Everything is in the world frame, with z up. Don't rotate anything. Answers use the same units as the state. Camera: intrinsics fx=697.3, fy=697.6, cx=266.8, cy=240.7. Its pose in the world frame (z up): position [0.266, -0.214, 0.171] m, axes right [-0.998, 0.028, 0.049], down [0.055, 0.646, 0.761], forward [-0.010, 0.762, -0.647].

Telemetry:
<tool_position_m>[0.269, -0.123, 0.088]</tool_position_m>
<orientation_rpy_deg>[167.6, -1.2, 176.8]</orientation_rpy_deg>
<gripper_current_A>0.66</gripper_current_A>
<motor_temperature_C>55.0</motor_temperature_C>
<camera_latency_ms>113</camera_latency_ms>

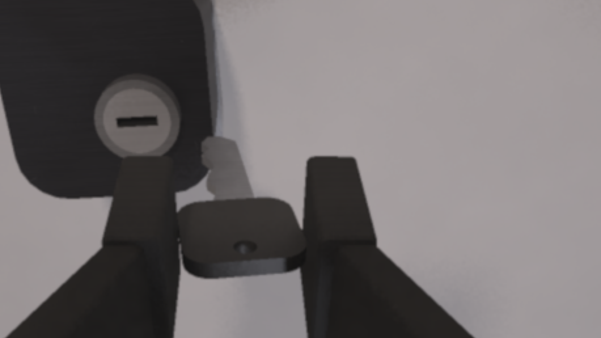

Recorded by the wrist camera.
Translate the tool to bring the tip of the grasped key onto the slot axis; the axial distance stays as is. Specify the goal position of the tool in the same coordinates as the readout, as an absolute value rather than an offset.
[0.286, -0.127, 0.086]
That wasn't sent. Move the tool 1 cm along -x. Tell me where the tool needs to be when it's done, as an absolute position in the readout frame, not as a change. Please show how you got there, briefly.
Now at [0.269, -0.123, 0.088]
Move by [-0.010, 0.000, 0.000]
x: 0.269 - 0.010 = 0.259
y: -0.123 + 0.000 = -0.123
z: 0.088 + 0.000 = 0.088
Answer: [0.259, -0.123, 0.088]
